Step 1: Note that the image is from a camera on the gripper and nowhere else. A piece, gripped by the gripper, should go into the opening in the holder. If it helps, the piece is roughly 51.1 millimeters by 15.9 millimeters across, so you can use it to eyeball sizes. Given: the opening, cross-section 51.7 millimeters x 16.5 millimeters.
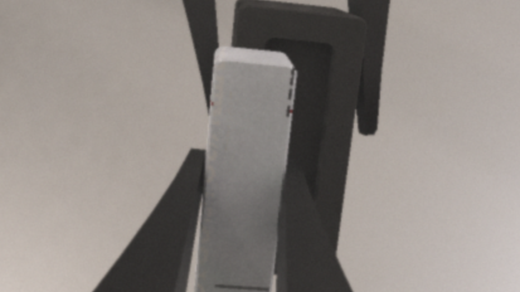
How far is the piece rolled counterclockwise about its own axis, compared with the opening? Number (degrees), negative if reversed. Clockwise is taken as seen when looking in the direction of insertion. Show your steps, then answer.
Across its leading end, its midline runs from [207, 159] to [273, 165]
Matched to the opening, that would run from [207, 159] to [273, 165]
So it's rolled about 0°
=> 0
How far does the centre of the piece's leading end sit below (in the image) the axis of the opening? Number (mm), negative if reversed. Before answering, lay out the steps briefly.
Leading end at [240, 162], opening at [288, 148]
Gap along the axis ≈ 10.7 mm
Pushed straight in, it lands at [239, 151]
Its miss has a component of 1.5 px down in the image
Scale that way ≈ 4.08 px/mm
Offset = 1.5 / 4.08 = 0.4 mm
=> 0.4
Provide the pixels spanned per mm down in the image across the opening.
4.1
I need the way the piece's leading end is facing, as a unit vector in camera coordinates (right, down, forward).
[-0.09, -0.25, 0.96]
